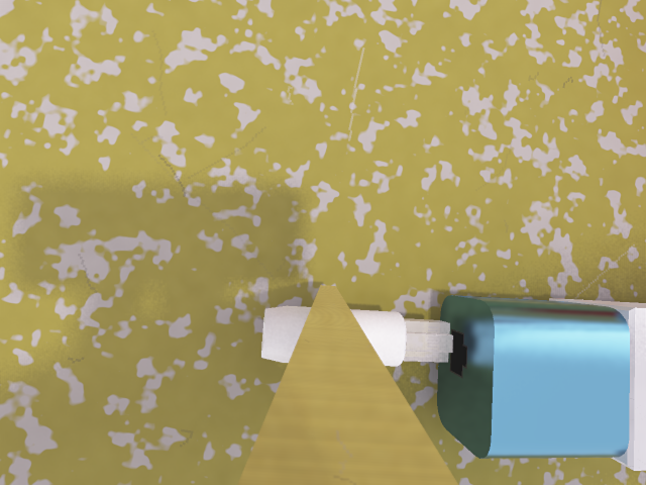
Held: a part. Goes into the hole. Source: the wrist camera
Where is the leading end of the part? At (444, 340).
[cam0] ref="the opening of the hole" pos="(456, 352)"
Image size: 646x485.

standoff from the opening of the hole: 3.9 mm
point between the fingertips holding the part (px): (325, 326)

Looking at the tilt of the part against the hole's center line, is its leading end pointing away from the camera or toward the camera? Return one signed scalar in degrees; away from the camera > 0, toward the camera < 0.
2.0

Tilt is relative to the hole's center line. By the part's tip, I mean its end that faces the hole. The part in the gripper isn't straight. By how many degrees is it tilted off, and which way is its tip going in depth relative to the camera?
2.0°, tip away from the camera

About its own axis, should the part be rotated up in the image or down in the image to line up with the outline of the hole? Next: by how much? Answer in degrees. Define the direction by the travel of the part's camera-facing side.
down, 0.8 degrees
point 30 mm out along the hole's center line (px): (361, 349)
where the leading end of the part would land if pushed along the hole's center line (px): (456, 341)
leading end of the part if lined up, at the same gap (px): (444, 352)
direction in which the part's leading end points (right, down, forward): [0.98, 0.08, 0.17]

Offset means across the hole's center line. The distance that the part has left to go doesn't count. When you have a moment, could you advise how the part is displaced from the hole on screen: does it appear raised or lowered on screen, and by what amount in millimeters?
Raised, 3.4 mm

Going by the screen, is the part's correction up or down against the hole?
The correction is down on the screen.
